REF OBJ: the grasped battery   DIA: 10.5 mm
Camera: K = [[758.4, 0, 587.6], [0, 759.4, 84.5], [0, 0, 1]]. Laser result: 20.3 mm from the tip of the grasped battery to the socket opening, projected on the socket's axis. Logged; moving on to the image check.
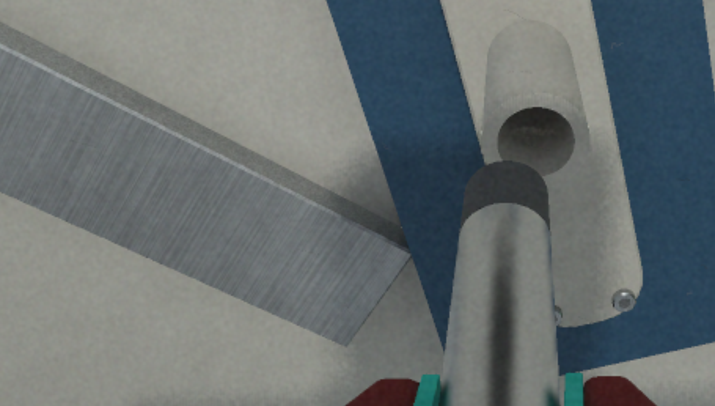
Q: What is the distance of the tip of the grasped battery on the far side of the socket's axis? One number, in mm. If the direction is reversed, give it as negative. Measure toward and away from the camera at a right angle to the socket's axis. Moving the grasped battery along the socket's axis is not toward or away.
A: -3.0
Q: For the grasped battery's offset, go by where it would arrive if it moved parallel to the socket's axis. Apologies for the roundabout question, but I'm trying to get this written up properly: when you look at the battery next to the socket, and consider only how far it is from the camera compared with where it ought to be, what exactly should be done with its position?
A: Move it farther from the camera
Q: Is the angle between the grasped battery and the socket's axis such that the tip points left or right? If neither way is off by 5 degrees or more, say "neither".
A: neither
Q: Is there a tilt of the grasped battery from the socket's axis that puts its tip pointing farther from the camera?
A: no
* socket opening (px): [536, 142]
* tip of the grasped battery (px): [506, 195]
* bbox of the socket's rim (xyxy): [497, 107, 574, 176]
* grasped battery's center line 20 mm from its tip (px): [503, 302]
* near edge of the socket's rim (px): [535, 107]
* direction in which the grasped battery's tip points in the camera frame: [-0.08, -0.42, 0.91]
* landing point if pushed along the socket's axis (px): [506, 126]
